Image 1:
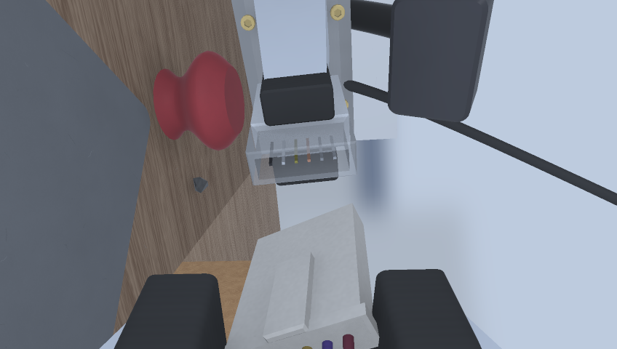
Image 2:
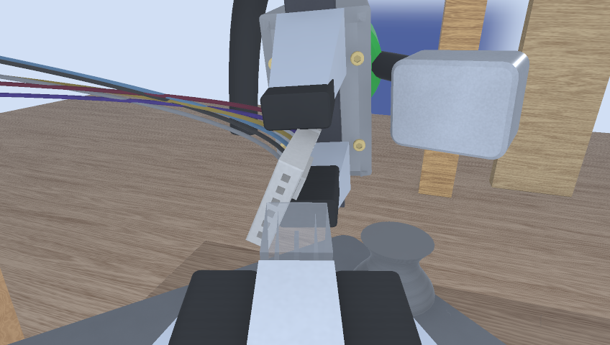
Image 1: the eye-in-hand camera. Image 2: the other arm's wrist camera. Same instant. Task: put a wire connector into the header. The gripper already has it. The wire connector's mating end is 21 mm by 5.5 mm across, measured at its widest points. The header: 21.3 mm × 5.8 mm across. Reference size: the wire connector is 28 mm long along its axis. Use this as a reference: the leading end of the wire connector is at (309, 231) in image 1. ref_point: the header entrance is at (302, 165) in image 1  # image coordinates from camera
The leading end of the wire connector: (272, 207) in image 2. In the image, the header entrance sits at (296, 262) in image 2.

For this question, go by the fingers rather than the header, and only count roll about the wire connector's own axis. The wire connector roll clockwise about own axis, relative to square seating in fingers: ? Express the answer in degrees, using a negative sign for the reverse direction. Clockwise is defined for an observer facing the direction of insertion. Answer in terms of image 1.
-26.8
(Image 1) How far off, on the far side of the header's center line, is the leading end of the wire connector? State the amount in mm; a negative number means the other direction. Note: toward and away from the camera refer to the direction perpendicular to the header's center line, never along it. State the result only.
5.0
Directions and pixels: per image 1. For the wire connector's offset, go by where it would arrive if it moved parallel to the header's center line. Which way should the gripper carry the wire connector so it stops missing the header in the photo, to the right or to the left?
It should carry it to the left.
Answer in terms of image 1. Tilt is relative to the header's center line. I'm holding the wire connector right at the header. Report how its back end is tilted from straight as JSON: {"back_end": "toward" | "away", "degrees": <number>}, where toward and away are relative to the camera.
{"back_end": "toward", "degrees": 9.1}
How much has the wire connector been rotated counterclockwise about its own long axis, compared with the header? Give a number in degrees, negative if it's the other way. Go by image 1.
21.1
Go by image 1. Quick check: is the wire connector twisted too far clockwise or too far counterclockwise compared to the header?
counterclockwise
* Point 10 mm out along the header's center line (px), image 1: (304, 191)
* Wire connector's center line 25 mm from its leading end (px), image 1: (299, 331)
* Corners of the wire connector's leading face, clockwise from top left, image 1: (258, 238), (352, 202), (363, 223), (271, 257)
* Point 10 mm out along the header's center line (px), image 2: (296, 228)
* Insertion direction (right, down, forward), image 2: [0.01, 0.47, -0.88]
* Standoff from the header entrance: 16.6 mm
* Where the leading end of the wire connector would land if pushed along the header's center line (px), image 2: (267, 260)
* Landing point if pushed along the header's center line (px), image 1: (306, 182)
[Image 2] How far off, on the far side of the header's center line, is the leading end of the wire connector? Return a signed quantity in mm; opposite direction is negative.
-0.1
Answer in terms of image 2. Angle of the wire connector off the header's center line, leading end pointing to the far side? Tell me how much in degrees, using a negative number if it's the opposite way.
-4.4
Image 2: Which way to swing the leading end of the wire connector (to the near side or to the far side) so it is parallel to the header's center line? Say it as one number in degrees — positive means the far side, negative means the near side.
4.4
